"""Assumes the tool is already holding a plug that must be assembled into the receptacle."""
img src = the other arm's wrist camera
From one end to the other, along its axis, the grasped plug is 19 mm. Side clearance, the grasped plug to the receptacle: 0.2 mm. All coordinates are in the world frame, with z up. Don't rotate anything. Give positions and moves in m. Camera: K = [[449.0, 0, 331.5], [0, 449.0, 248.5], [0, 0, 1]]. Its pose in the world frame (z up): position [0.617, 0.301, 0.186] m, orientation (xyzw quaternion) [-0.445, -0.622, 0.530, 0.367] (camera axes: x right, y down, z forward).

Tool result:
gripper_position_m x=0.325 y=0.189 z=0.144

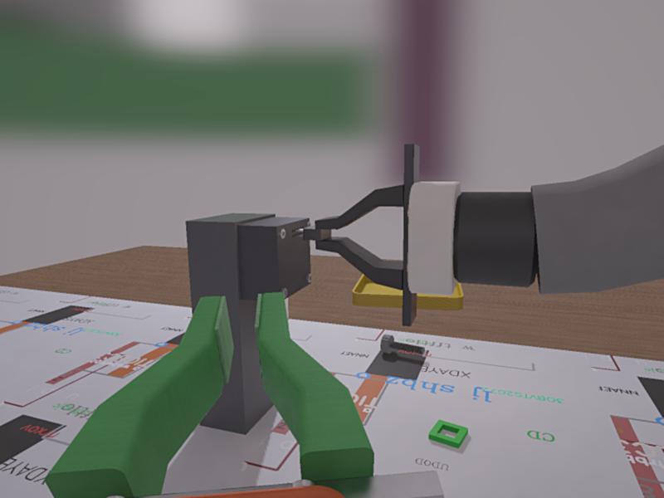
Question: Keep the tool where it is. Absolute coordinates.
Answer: x=0.325 y=0.189 z=0.144
